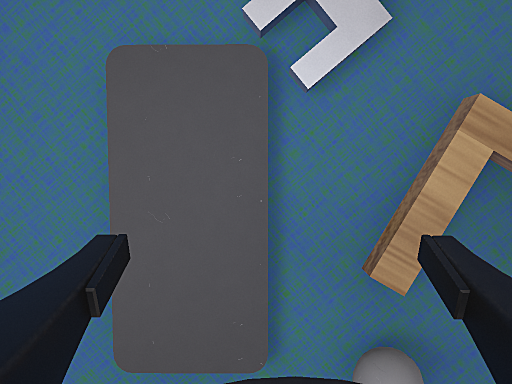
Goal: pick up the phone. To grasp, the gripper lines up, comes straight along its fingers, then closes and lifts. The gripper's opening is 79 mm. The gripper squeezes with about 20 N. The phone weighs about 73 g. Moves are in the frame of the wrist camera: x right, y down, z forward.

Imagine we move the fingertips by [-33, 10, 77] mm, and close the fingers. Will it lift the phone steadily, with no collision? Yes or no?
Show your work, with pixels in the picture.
Open fingertips: [108, 246] and [281, 247]
Their height above the table: 5 mm
Way in: clear.
The fingers overlap it by 5 mm from their tips.
Width at the pads: 70 mm
Once gripped, the pads press on it head-on.
Weight: about 73 g
Center of mass: [190, 212]
The pads can hold that.
Answer: Yes

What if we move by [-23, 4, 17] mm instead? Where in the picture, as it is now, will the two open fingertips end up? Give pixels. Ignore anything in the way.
[71, 251] and [322, 251]

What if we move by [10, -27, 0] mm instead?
[165, 147] and [454, 147]

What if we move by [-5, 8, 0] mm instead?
[109, 276] and [399, 277]

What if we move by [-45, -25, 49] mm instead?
[51, 164] and [254, 164]

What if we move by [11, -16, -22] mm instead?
[147, 187] and [507, 188]

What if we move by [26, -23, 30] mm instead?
[230, 169] and [460, 169]
